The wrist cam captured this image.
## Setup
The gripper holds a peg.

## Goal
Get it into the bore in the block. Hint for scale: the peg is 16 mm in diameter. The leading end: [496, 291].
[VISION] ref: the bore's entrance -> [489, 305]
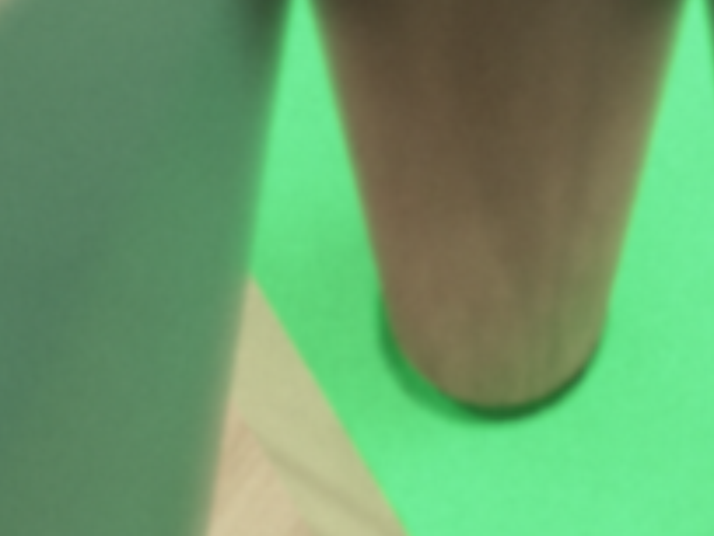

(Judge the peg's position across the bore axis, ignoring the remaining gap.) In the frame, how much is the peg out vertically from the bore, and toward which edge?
0.6 mm, toward the top edge

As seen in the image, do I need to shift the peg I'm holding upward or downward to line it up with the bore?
downward

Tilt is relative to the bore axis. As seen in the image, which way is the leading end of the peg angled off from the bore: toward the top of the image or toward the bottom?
bottom

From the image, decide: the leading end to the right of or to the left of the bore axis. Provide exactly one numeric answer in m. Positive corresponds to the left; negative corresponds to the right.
-0.0011

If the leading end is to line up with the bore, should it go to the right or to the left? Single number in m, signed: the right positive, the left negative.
-0.0011

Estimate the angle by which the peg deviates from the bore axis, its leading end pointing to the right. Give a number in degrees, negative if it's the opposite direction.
-4.4
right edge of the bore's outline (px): [603, 305]
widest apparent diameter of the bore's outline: 233 px
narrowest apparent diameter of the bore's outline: 225 px
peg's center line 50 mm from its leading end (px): [497, 49]
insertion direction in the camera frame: [0.09, 0.25, 0.96]
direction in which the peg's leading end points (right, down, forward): [0.01, 0.41, 0.91]
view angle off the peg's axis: 12.8 degrees
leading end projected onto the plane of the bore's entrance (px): [504, 297]
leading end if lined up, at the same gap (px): [481, 300]
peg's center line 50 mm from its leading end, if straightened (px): [411, 230]
